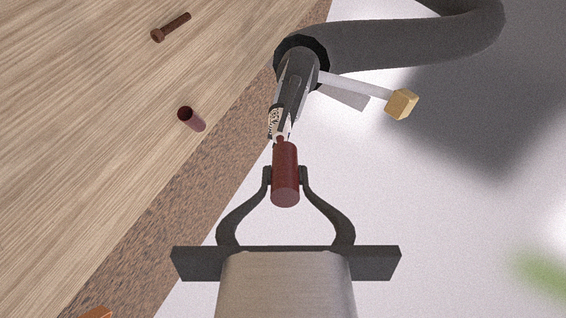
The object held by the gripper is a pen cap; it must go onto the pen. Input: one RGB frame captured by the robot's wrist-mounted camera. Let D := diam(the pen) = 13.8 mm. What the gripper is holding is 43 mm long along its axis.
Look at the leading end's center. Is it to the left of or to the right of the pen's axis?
right
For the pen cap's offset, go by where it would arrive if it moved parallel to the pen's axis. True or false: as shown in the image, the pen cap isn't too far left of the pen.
True
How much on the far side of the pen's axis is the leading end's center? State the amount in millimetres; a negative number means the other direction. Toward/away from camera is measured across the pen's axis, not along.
-14.1
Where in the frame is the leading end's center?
(284, 150)
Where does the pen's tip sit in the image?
(280, 144)
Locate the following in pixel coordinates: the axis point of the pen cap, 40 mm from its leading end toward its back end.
(285, 193)
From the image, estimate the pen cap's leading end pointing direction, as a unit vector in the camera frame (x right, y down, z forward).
[0.00, -0.64, 0.77]
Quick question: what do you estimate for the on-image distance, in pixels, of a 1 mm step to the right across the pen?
1.3
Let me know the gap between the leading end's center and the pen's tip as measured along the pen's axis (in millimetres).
24.7 mm
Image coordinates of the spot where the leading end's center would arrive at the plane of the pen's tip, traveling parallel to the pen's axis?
(283, 129)
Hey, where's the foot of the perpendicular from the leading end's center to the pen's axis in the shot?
(280, 165)
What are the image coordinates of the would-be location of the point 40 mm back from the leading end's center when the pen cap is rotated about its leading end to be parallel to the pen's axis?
(287, 194)
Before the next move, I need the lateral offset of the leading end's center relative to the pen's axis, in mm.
14.4 mm
